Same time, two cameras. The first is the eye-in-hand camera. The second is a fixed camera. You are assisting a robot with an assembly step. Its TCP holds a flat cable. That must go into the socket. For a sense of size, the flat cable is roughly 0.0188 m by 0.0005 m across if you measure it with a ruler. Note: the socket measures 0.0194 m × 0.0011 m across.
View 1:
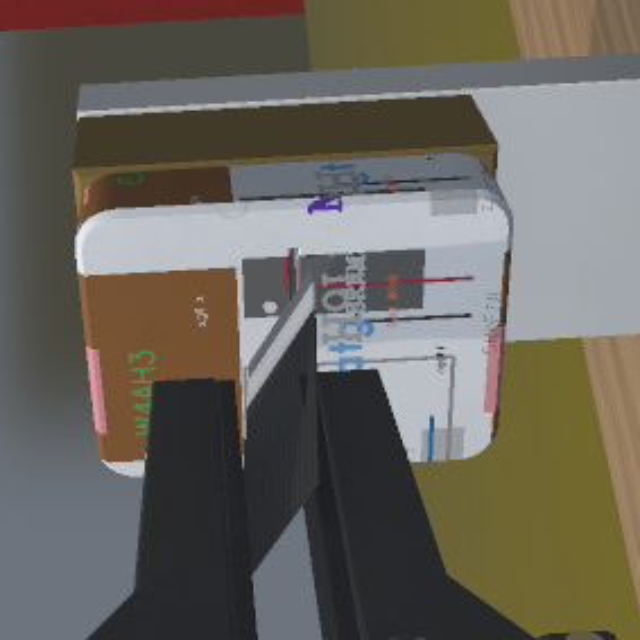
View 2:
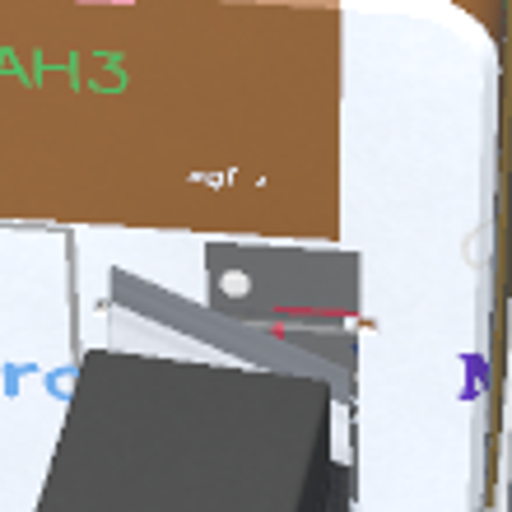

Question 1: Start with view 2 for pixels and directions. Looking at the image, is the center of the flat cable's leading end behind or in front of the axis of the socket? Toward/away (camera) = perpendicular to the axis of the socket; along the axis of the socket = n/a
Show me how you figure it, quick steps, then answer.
View 2: tip at (230, 320), socket at (236, 317)
View 1: tip at (281, 316), socket at (295, 304)
Let g be the gap along the axis, d the offset away from view 2's camera, and s the offset to the right in view 2
s ≈ -0.4 mm
In view 2 it looks 0.2 mm out along the axis: 0.74 g + 0.68 d = 0.2
In view 1 it looks -2.2 mm across the axis (right is positive): 0.97 d + 0.23 s = -2.2
Solving: g = 2.3 mm, d = -2.2 mm
Answer: in front

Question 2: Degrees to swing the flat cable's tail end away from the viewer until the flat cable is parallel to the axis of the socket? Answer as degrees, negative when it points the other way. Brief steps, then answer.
If it were straight, the flat cable would be seen about 48° from end-on
It's seen about 40° from end-on
Its tail end leans 48 - 40 = 8° toward the viewer, so its tip points away from the viewer
Answer: +8

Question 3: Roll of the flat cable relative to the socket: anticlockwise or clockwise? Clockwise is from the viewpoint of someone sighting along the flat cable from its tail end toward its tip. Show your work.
Across its tip, its midline runs from (115, 269) to (343, 370)
Matched to the socket, that would run from (98, 319) to (361, 320)
So it's rolled about 30° clockwise
Answer: clockwise

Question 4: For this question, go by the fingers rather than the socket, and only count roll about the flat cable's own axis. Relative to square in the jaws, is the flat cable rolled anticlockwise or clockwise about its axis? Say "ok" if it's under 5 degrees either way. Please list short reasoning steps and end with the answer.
Across its tip, its midline runs from (115, 269) to (343, 370)
Square in the fingers, that would run from (99, 320) to (361, 320)
So it's rolled about 30° clockwise
Answer: clockwise

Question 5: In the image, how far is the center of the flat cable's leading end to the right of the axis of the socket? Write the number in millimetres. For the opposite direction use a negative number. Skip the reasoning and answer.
-0.4
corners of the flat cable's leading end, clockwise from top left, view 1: (311, 268), (314, 270), (253, 362), (250, 361)
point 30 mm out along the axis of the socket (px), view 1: (324, 464)
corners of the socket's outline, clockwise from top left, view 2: (97, 302), (375, 321), (375, 332), (97, 313)
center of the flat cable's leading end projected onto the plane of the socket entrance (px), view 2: (234, 295)
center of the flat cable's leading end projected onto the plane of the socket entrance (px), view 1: (280, 305)
